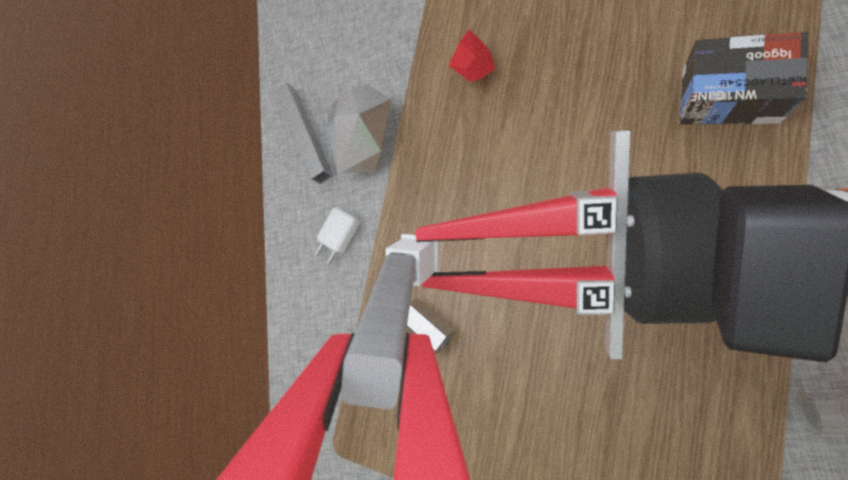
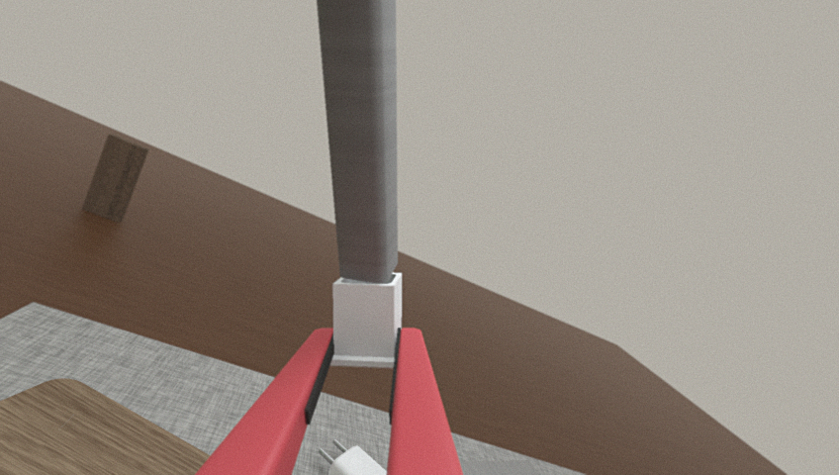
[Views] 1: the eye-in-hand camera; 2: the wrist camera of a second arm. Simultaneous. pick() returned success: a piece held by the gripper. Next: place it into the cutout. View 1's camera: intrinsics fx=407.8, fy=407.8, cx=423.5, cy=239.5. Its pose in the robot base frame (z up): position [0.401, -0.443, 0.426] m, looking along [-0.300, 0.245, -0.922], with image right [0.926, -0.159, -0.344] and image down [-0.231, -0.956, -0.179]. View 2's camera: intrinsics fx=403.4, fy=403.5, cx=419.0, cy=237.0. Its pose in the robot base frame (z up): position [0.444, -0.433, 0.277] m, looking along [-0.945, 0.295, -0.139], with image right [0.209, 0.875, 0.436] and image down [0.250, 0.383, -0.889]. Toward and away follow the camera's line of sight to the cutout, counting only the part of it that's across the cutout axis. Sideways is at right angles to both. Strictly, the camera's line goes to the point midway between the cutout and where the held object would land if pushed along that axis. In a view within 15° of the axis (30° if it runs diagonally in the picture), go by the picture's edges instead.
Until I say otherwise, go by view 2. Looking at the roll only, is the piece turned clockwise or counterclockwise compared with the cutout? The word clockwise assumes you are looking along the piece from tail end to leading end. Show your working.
Across its leading end, its midline runs from (346, 264) to (393, 271)
Matched to the cutout, that would run from (345, 266) to (393, 269)
So it's rolled about 9° clockwise
Final answer: clockwise
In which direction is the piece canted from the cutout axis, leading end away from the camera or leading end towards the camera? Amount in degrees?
away, 21 degrees
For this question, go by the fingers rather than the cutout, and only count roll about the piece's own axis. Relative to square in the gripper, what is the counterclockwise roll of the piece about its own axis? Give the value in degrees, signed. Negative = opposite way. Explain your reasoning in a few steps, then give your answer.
Across its leading end, its midline runs from (346, 264) to (393, 271)
Square in the fingers, that would run from (345, 266) to (393, 269)
So it's rolled about 9° clockwise
Final answer: -9
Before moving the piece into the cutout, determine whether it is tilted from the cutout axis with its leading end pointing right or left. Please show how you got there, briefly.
Leading end at (369, 267)
50 mm back along its center line: (361, 94)
If it were straight, that would be at (369, 97)
The difference has a component of 7.1 px left
At about 3.78 px/mm, that's 7.1 / 3.78 = 1.9 mm
Its tail end leans asin(1.9 / 50) = 2° that way, so its leading end points right
Final answer: right
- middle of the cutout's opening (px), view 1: (402, 267)
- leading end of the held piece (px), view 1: (399, 269)
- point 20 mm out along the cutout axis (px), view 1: (383, 281)
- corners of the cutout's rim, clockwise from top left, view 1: (388, 251), (416, 254), (417, 283), (389, 279)
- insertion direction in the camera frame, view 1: [0.37, -0.25, 0.89]
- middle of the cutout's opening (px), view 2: (369, 278)
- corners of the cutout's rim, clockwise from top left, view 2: (338, 282), (351, 272), (397, 273), (390, 284)
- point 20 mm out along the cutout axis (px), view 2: (369, 212)
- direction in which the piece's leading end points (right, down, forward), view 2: [-0.02, 0.89, 0.46]
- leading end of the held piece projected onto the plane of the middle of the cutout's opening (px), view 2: (369, 278)
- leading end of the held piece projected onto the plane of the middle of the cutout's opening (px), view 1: (402, 267)
